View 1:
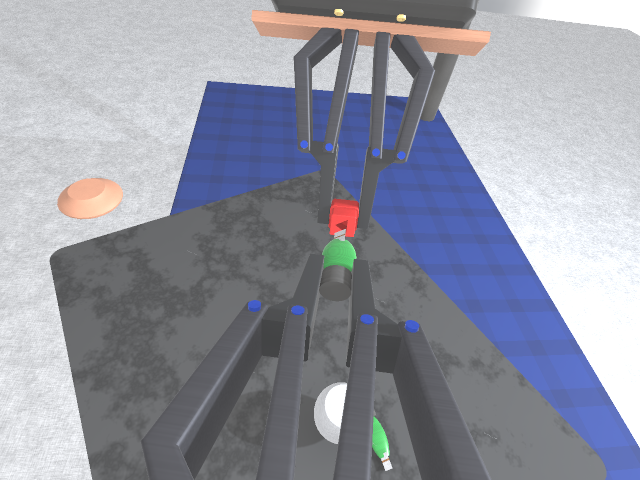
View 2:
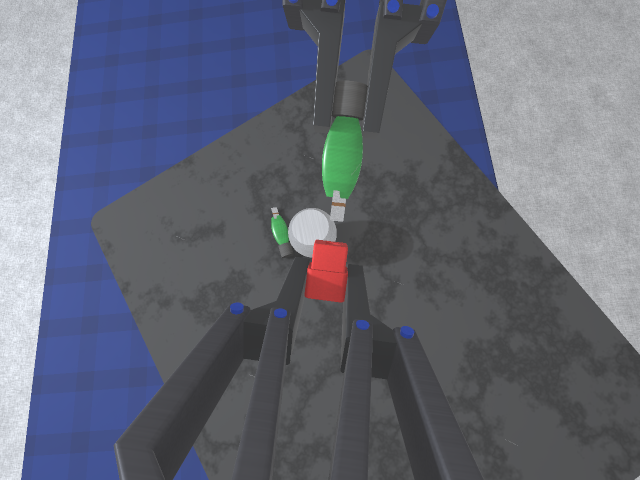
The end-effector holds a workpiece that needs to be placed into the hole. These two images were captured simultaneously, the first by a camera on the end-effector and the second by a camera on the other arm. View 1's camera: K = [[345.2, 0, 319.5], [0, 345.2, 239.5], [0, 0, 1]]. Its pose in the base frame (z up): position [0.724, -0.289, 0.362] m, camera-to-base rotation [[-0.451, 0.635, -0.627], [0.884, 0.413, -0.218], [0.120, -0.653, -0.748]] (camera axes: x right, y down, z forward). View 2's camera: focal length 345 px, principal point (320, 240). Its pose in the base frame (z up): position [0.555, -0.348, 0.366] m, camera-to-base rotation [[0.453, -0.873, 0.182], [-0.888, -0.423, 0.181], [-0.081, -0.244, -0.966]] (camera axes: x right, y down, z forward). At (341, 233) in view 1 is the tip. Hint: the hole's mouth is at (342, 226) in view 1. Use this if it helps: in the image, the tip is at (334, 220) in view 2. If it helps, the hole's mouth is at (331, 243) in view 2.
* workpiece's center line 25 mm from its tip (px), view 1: (339, 254)
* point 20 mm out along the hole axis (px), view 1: (341, 241)
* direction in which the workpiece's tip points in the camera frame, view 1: [0.11, -0.44, 0.89]
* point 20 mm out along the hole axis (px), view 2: (336, 198)
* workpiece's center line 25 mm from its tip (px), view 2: (341, 163)
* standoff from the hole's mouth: 10.3 mm
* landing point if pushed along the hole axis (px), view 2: (331, 243)
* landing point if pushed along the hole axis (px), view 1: (342, 226)

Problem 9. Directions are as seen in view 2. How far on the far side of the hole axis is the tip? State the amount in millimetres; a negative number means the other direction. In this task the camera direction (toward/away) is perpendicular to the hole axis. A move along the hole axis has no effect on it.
0.1

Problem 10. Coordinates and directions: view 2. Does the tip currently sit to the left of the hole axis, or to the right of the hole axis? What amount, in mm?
0.1 mm right

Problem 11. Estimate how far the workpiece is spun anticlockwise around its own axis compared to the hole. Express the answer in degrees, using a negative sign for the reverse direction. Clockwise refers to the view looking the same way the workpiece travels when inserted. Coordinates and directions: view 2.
0

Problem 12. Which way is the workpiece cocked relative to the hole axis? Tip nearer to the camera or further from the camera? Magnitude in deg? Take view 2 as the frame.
0°
